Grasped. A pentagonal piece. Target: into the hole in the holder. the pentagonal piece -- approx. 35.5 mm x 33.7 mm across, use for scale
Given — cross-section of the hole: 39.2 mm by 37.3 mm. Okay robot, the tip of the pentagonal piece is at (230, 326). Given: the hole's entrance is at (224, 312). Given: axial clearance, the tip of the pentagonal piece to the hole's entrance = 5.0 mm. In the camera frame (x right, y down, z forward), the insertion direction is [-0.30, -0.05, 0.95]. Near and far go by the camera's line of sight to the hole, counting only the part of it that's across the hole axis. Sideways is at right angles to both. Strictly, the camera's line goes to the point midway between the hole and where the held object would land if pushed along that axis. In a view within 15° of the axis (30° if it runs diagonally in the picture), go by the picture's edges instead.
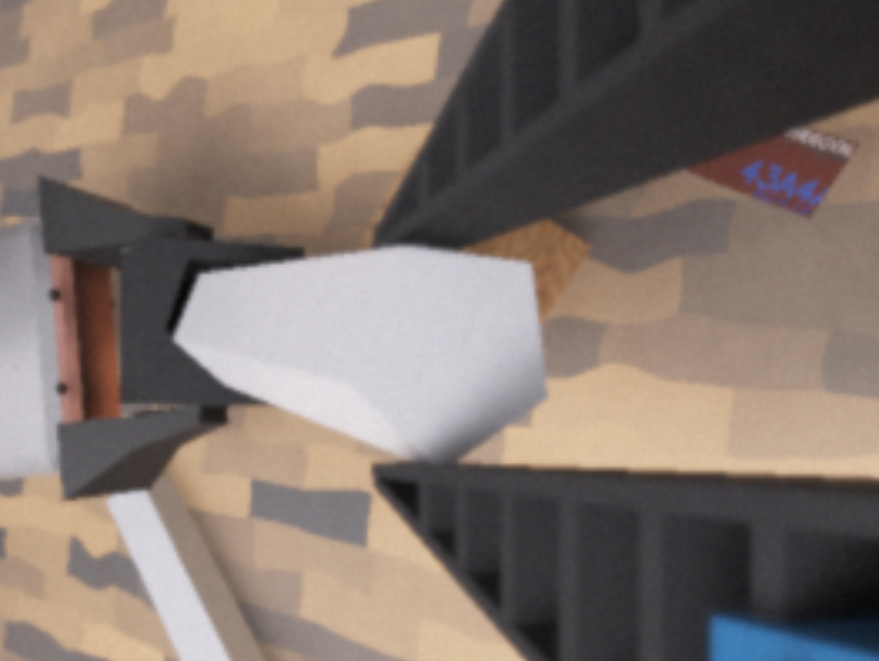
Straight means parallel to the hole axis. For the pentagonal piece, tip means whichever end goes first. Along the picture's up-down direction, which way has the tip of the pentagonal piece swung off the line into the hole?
Upward

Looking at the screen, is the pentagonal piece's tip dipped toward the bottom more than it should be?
No
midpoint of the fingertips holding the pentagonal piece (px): (399, 360)

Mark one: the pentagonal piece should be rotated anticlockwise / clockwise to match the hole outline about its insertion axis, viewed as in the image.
anticlockwise
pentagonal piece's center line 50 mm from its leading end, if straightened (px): (277, 308)
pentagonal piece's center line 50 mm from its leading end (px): (276, 331)
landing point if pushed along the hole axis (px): (226, 327)

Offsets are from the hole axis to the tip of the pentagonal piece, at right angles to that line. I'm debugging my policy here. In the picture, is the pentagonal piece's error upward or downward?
Downward

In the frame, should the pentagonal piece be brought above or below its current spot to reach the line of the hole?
Above
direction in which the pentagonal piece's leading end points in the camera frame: [-0.30, -0.17, 0.94]
